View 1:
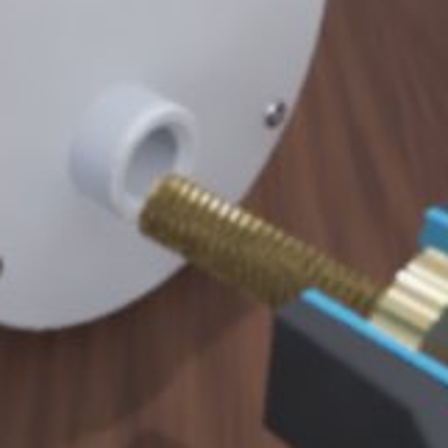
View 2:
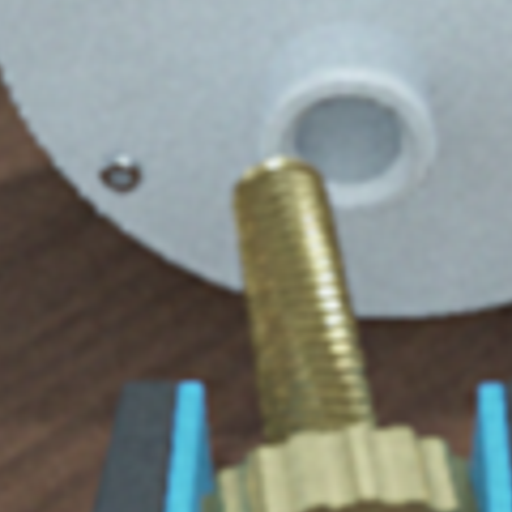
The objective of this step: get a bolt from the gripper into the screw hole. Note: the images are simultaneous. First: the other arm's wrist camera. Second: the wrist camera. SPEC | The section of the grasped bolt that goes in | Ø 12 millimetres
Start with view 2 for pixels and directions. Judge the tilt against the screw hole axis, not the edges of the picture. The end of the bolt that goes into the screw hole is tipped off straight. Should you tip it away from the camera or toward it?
away
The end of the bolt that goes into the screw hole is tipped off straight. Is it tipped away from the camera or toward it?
toward
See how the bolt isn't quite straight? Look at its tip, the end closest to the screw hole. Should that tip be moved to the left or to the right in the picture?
Right
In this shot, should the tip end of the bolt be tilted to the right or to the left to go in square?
It should be tilted to the right.
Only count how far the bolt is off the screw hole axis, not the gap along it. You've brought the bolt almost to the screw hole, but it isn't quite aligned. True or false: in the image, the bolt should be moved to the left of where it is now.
False
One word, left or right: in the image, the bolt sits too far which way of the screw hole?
left
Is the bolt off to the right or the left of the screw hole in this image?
The left
